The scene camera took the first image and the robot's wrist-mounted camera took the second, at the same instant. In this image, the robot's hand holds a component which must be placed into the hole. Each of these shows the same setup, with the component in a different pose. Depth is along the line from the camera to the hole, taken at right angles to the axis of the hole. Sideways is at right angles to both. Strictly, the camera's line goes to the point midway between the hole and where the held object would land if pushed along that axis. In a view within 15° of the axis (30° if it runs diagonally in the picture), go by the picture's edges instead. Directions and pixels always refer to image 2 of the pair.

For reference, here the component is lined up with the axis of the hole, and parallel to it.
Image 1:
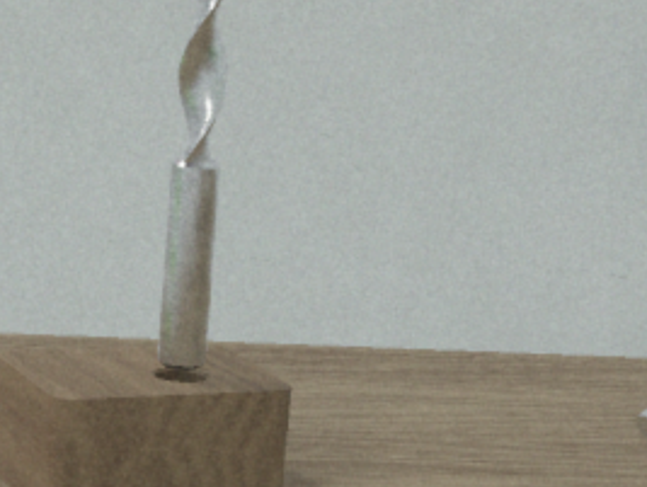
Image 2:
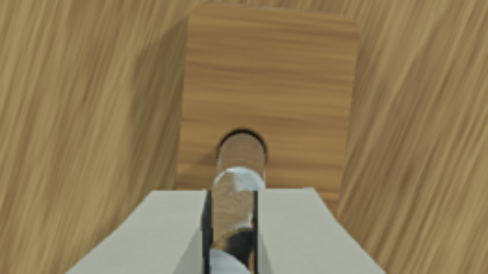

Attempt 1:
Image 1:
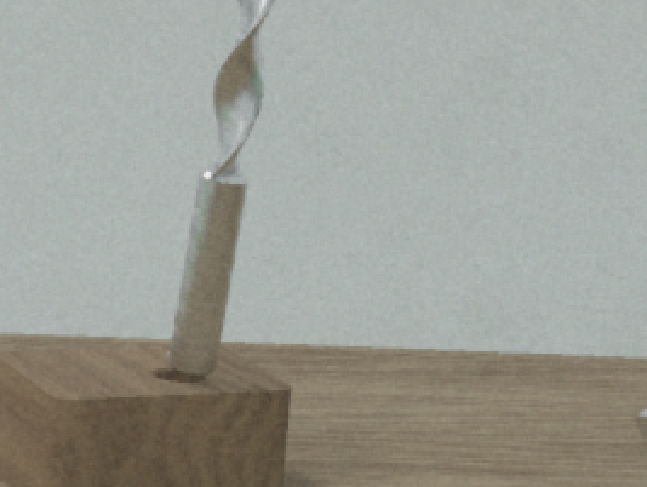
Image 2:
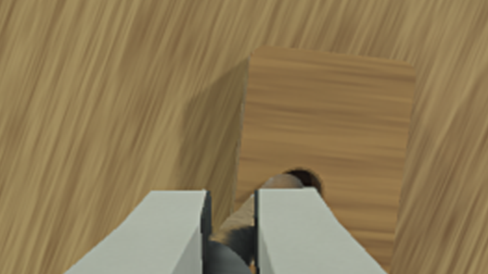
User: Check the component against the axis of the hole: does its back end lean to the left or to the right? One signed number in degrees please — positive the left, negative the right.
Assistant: 9

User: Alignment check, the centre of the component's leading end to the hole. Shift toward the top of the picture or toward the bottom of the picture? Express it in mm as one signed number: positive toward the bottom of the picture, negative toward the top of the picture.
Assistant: 0

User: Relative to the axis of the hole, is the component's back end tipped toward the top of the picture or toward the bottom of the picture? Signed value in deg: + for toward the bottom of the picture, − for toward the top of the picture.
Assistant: 0

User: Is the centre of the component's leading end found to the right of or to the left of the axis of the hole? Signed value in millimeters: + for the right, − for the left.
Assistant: -4
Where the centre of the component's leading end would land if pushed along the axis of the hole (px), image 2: [283, 194]

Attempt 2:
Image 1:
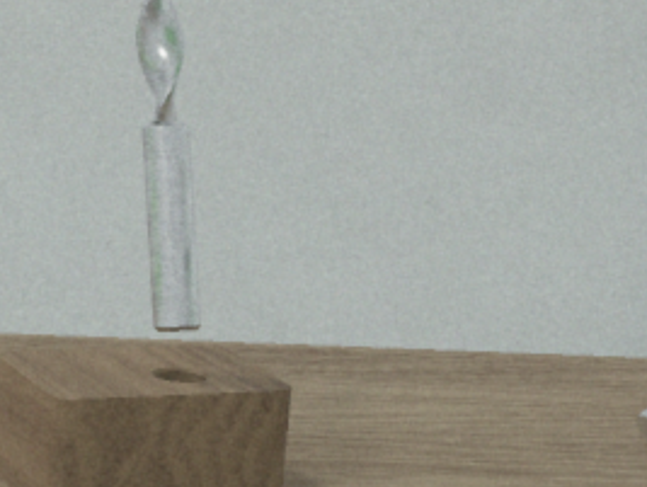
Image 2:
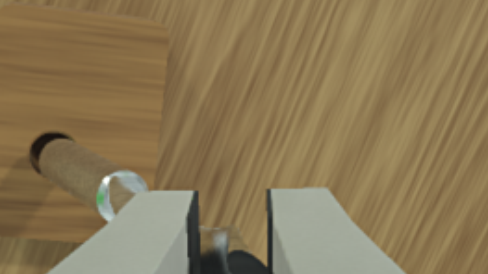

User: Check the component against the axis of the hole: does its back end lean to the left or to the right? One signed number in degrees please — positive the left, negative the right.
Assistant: -15

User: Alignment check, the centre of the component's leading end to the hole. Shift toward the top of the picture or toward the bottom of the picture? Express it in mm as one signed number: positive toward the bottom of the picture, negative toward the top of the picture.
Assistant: 1

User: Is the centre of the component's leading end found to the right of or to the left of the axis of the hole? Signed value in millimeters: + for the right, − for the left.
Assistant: 2
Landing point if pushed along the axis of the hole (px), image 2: [60, 153]

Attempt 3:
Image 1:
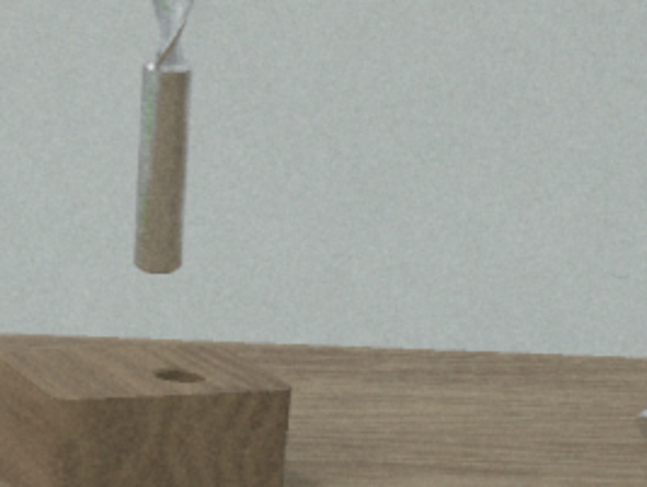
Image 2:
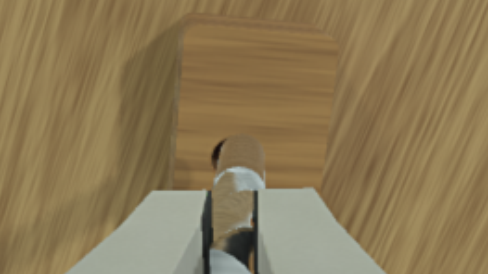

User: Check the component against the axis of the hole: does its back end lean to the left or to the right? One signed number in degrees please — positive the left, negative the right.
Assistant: 5

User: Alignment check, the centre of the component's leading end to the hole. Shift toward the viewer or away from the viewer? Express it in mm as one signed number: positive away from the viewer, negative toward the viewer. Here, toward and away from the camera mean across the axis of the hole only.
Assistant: 8

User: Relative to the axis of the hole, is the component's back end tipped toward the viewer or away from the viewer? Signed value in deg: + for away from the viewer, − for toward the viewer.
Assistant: -7
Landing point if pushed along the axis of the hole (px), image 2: [232, 131]

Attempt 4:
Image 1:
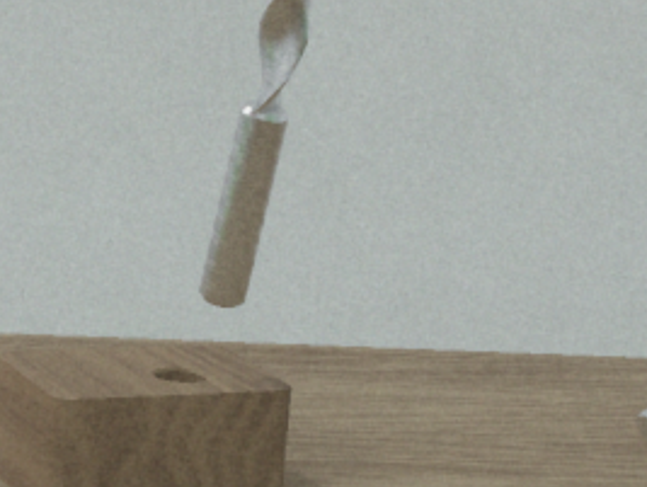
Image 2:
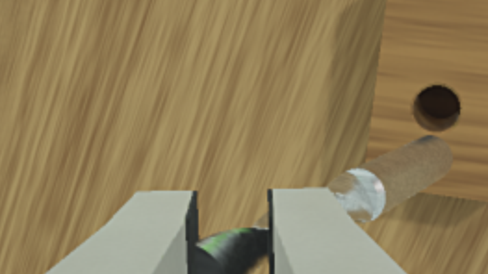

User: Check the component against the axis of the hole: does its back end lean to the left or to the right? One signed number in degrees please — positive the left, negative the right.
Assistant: 15

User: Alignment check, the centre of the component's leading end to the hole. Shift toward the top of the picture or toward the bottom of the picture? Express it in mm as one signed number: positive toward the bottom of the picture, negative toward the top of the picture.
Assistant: -10
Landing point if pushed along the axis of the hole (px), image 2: [435, 145]

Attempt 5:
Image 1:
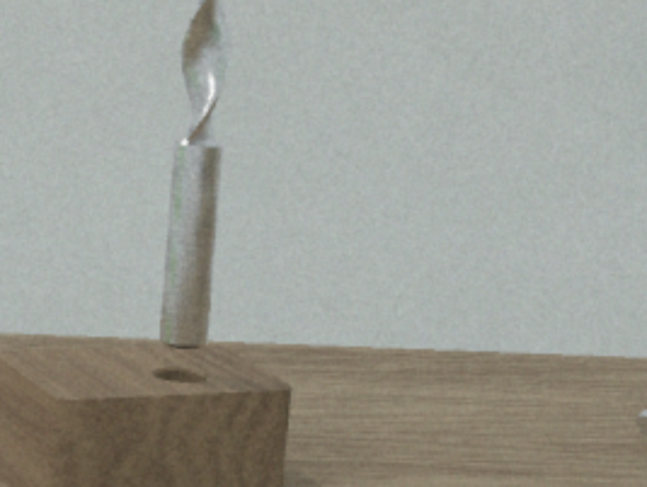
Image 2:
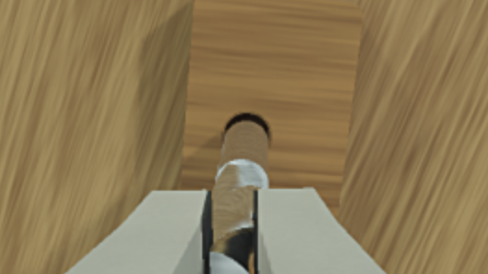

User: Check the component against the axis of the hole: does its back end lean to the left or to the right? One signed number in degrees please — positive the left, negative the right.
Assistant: 0

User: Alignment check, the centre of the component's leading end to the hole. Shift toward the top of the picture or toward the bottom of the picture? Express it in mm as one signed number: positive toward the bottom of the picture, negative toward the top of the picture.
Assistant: 0

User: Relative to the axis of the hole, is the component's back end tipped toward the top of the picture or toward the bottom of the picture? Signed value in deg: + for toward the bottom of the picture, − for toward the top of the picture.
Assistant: 0

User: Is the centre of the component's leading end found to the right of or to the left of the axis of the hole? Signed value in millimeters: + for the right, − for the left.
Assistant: 0
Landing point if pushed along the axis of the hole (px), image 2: [246, 137]
